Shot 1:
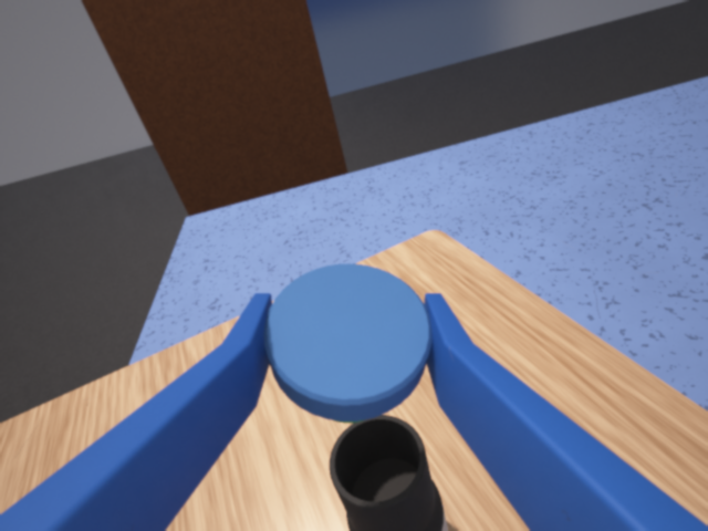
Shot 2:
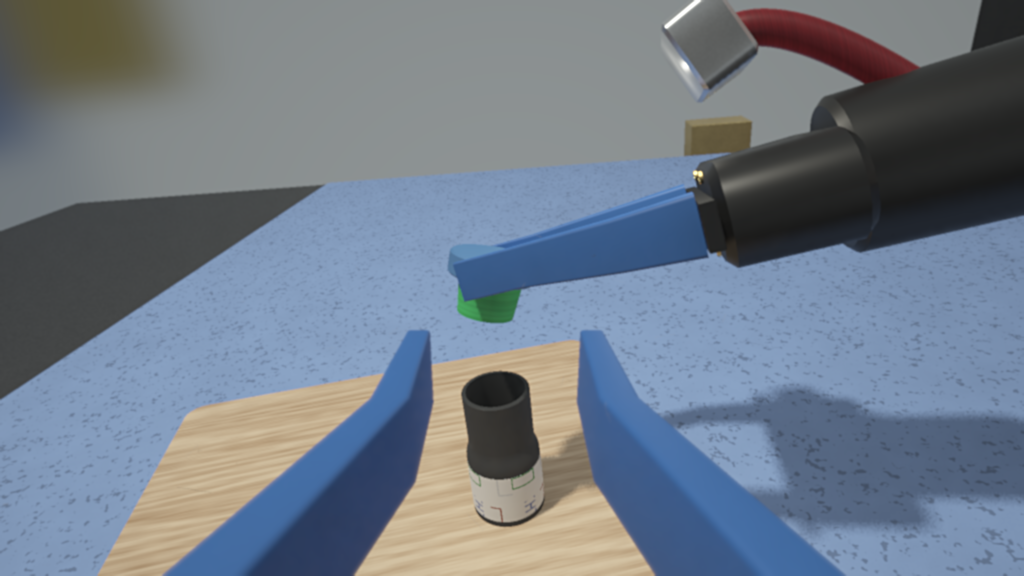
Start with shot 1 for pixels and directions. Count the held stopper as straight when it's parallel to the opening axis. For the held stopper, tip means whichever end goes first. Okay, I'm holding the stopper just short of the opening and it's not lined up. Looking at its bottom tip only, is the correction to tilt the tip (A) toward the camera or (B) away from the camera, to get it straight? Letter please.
A

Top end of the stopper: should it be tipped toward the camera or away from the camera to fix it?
away

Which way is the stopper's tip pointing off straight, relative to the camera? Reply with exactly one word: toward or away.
away

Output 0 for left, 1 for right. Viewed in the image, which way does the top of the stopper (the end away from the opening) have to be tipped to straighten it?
0
